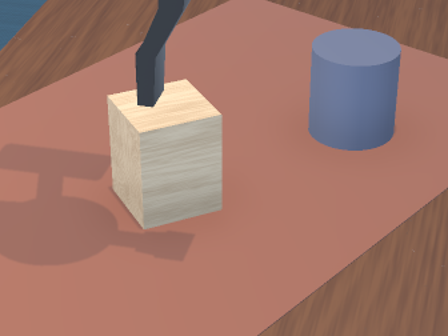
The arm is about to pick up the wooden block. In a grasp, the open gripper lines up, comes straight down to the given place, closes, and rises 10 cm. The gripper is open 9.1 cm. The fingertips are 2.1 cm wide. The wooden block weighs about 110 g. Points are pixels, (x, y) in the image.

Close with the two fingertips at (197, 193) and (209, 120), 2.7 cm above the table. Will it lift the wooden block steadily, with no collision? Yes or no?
No
